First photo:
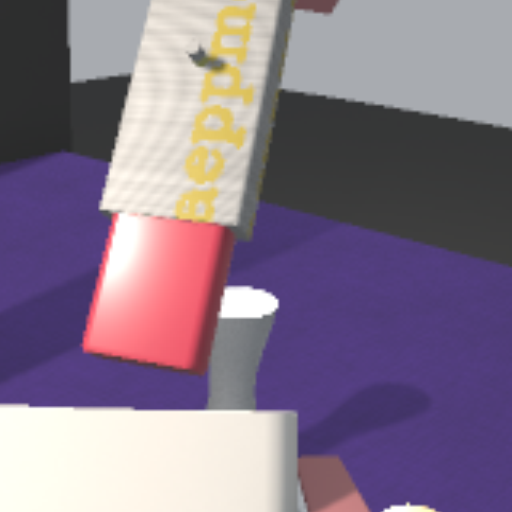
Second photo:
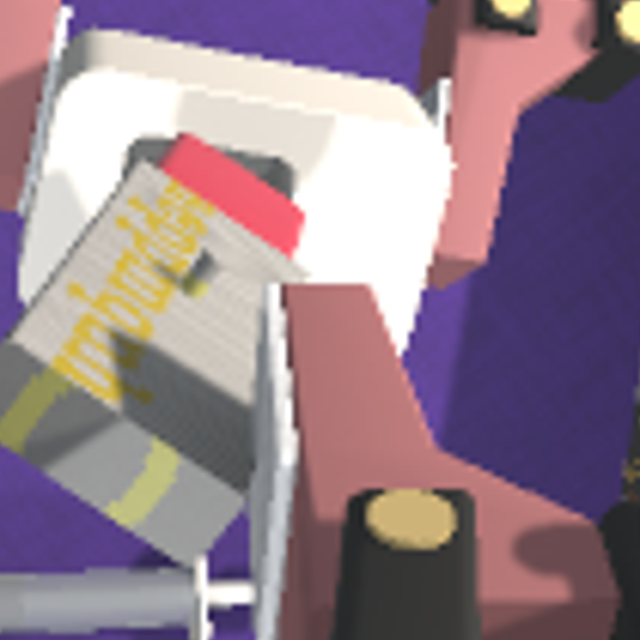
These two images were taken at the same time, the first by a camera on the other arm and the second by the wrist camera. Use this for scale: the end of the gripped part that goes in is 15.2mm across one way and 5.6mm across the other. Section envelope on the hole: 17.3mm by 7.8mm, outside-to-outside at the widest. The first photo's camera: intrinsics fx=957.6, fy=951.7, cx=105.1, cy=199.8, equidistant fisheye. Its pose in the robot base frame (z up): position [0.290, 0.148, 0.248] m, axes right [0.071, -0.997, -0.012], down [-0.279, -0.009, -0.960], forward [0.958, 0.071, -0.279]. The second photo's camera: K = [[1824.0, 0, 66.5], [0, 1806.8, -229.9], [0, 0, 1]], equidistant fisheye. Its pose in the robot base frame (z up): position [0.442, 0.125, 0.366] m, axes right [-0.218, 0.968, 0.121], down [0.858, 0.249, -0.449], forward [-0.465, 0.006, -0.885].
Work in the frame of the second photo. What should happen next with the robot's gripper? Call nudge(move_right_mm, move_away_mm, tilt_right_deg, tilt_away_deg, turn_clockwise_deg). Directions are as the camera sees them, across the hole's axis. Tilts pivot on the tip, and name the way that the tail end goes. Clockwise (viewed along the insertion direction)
nudge(-2.0, 0.6, 11, 5, -21)
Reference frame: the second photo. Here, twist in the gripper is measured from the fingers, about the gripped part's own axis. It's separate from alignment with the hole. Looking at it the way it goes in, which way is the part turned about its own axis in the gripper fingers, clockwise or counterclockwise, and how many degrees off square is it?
31° clockwise
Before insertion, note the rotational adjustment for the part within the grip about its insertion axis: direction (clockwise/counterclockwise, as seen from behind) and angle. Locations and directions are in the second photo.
Counterclockwise, 31°
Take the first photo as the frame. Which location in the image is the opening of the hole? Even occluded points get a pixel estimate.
(154, 414)
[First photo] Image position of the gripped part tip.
(142, 363)
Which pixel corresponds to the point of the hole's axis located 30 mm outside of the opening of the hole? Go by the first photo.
(158, 176)
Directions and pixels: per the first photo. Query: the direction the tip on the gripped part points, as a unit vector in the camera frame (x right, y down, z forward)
[-0.23, 0.94, -0.26]
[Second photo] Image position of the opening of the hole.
(208, 182)
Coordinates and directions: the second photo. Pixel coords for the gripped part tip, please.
(230, 191)
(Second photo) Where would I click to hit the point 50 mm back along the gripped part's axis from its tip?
(140, 373)
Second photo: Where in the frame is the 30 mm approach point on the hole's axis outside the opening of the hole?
(229, 288)
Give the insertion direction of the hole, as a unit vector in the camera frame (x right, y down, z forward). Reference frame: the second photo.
[0.01, -0.08, 1.00]
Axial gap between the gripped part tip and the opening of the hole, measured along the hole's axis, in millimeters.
6 mm
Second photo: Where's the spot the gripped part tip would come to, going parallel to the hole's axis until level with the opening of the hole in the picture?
(226, 173)
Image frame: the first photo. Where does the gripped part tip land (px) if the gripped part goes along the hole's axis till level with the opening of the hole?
(141, 413)
